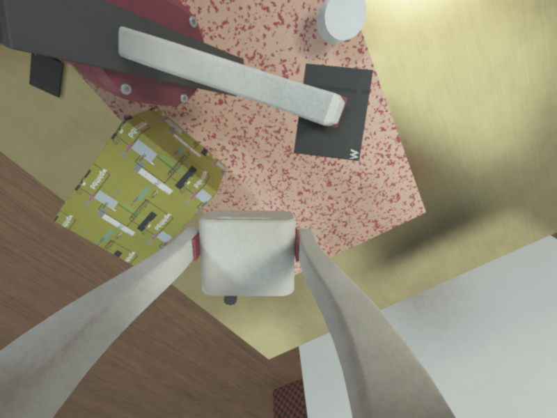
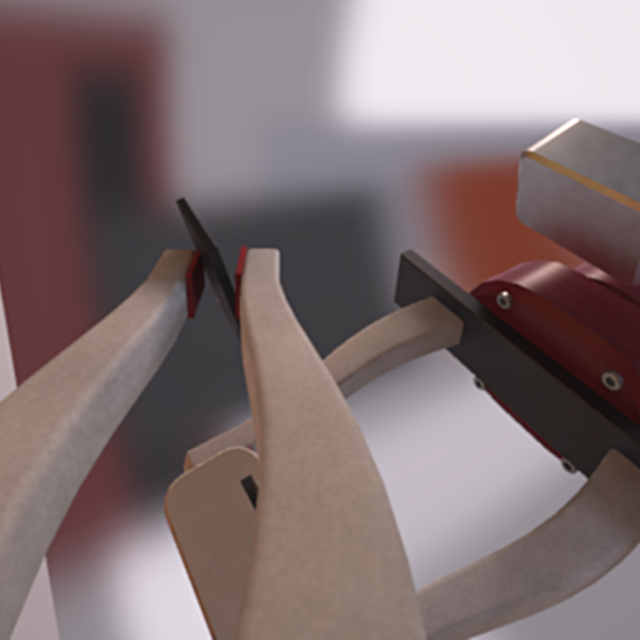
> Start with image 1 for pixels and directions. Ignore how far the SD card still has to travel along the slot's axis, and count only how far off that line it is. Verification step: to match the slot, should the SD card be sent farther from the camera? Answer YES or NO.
YES
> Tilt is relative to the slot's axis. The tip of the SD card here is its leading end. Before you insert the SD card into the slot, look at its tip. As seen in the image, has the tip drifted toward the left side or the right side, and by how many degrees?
The left side, 7 degrees
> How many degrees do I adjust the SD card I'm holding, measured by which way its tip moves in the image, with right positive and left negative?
7°
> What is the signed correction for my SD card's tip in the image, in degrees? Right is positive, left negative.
7°
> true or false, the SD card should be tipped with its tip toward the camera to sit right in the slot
false
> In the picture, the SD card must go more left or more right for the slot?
More left
